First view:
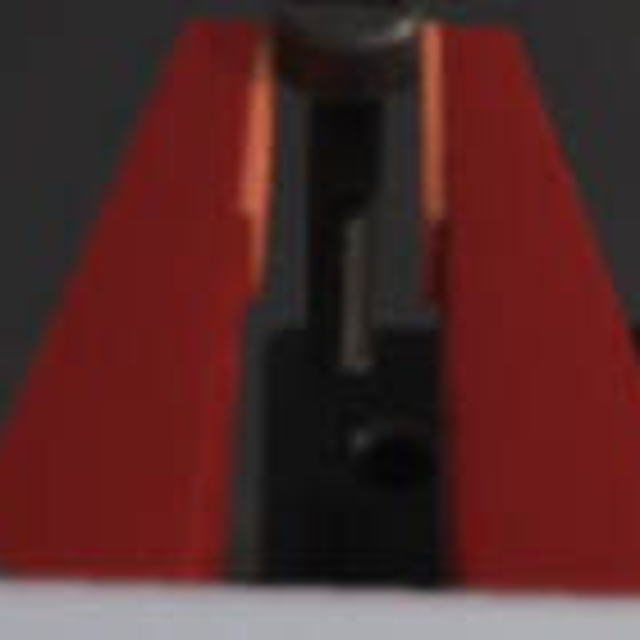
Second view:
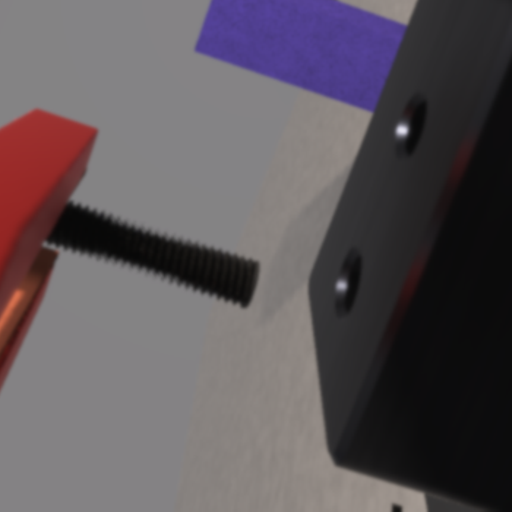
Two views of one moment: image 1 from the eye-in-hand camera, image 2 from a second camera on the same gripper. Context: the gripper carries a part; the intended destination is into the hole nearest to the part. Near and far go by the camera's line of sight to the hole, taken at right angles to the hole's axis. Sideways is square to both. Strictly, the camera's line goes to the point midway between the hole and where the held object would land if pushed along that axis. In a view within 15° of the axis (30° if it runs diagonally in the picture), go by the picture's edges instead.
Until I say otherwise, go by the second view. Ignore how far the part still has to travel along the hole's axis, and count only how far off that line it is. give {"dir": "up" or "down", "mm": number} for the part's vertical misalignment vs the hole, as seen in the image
{"dir": "down", "mm": 3.6}
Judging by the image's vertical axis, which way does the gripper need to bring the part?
Up
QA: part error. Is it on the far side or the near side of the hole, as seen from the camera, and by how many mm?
Far side, 4.4 mm
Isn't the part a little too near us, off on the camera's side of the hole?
No
